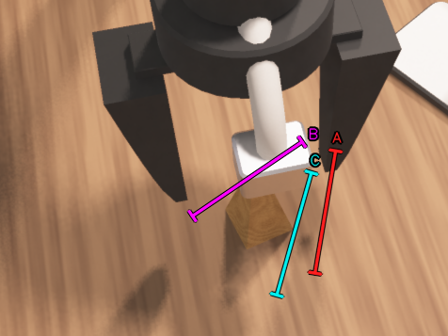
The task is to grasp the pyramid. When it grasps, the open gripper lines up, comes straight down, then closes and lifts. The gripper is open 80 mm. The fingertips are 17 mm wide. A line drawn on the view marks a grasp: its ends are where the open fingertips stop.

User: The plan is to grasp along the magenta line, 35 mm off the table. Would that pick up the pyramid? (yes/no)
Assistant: yes
